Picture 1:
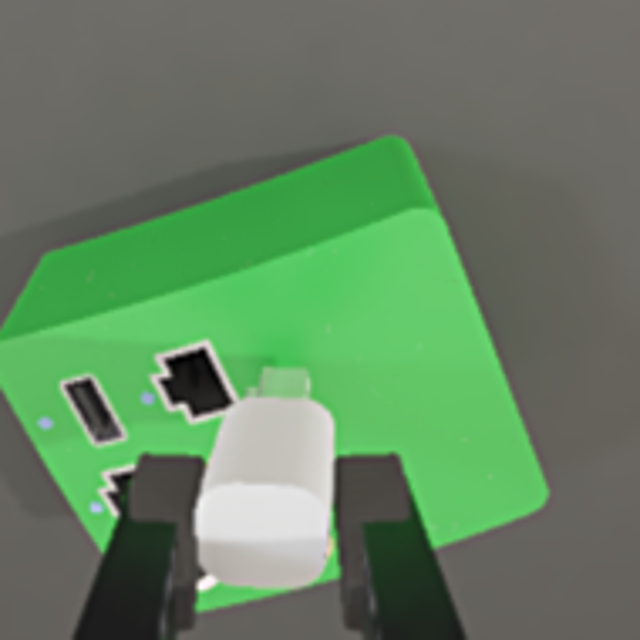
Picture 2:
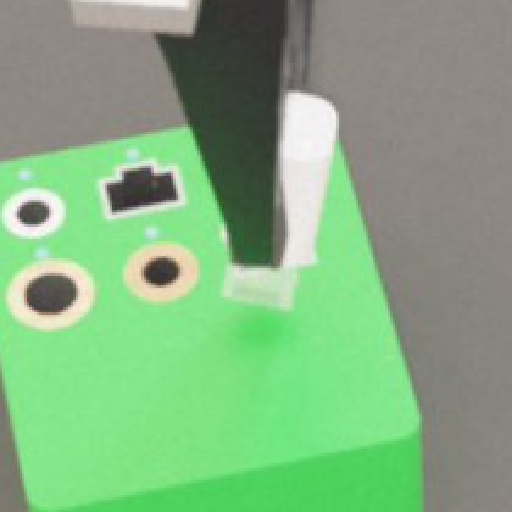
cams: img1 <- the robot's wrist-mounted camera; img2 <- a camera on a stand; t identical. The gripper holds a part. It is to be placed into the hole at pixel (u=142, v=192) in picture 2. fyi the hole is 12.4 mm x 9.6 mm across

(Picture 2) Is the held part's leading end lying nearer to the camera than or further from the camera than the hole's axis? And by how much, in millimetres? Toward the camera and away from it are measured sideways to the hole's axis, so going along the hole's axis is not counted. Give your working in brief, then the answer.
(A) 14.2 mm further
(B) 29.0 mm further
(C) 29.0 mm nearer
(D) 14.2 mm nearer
Picture 2: tip at (258, 289), hole at (142, 192)
Picture 1: tip at (285, 402), hole at (143, 496)
Let g be the gap along the axis, d the offset away from picture 2's camera, and s the offset to the right in picture 2
s ≈ 17.7 mm
In picture 2 it looks -18.7 mm out along the axis: 0.64 g + 0.76 d - 0.02 s = -18.7
In picture 1 it looks 17.7 mm across the axis (right is positive): -0.89 d - 0.46 s = 17.7
Solving: g = 5.8 mm, d = -29.0 mm
So: C

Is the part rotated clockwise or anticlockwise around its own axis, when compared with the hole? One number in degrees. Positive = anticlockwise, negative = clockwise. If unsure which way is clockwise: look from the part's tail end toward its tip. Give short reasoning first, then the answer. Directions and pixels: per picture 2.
Across its tip, its midline runs from (224, 282) to (292, 296)
Matched to the hole, that would run from (225, 292) to (292, 286)
So it's rolled about 22° clockwise
So: -22

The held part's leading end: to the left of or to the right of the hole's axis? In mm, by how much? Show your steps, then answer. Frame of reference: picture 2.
Tip at (258, 289), hole at (142, 192)
Gap along the axis ≈ 6.0 mm
Pushed straight in, it lands at (261, 311)
Its miss has a component of 103.6 px to the right
Scale that way ≈ 5.84 px/mm
Offset = 103.6 / 5.84 = 17.7 mm
So: Right, 17.7 mm

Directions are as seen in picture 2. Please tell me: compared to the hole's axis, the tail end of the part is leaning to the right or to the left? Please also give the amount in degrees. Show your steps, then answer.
Tip at (258, 289)
30 mm back along its center line: (281, 168)
If it were straight, that would be at (247, 173)
The difference has a component of 34.4 px to the right
At about 6.27 px/mm, that's 34.4 / 6.27 = 5.5 mm
Its tail end leans asin(5.5 / 30) = 11° that way, so its tip points to the left
So: Right, 11 deg
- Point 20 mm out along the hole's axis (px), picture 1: (127, 573)
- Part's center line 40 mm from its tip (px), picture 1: (261, 537)
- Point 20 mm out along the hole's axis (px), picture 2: (131, 116)
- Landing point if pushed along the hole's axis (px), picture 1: (285, 381)

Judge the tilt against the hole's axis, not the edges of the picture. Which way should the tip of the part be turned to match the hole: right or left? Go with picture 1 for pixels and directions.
Left
